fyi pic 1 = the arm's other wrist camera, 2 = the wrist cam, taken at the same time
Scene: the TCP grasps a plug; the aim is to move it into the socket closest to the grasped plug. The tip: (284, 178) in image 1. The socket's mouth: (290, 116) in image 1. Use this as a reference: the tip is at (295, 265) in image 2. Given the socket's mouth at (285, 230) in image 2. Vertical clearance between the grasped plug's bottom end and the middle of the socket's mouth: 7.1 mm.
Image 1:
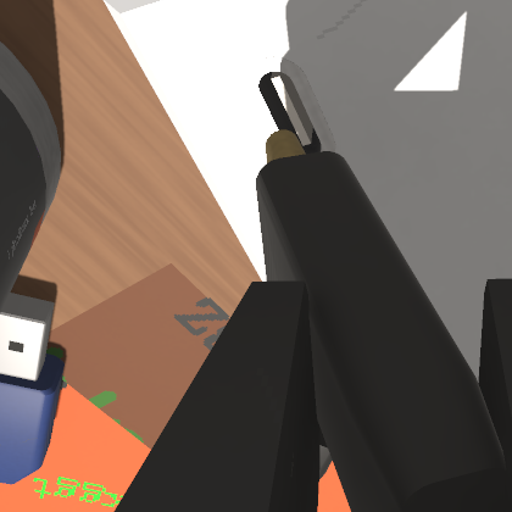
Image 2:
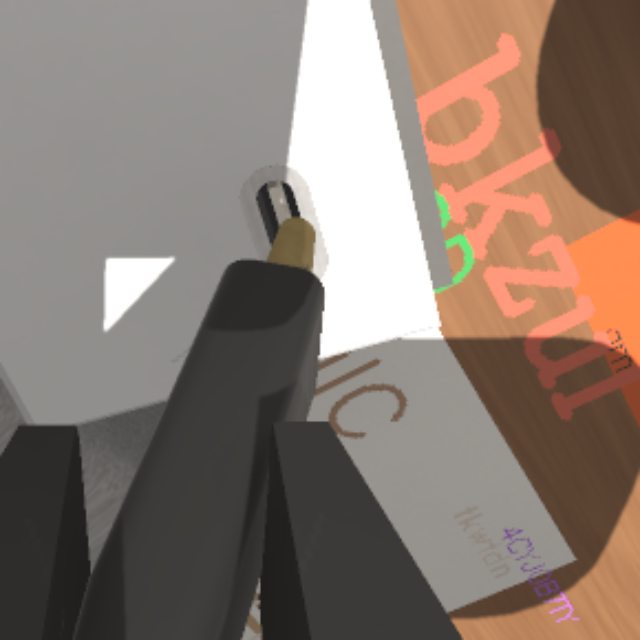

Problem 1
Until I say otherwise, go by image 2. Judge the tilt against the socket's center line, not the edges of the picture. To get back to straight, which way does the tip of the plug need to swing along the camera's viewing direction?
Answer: Away from the camera

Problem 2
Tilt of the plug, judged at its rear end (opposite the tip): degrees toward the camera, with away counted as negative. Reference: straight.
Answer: -2°

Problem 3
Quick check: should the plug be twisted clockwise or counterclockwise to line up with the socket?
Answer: counterclockwise

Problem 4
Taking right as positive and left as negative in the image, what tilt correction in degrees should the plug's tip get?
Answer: -18°

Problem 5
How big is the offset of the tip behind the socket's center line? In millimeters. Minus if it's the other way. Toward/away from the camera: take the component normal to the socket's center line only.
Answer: -1

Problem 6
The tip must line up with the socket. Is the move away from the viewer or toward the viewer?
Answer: away
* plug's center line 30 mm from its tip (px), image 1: (406, 437)
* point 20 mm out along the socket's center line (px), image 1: (266, 273)
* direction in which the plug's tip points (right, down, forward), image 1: [-0.34, -0.51, 0.79]
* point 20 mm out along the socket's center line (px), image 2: (315, 395)
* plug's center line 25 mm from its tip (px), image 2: (195, 542)
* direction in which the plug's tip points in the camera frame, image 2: [0.26, -0.67, 0.70]
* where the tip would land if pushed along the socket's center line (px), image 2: (286, 216)
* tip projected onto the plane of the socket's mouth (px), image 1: (291, 129)

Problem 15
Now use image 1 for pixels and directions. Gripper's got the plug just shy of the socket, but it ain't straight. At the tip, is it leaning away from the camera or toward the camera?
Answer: Away

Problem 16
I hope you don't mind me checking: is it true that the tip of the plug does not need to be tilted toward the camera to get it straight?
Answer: No

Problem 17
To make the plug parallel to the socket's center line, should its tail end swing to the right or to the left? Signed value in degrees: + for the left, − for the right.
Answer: 16

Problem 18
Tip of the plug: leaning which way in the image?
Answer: Left
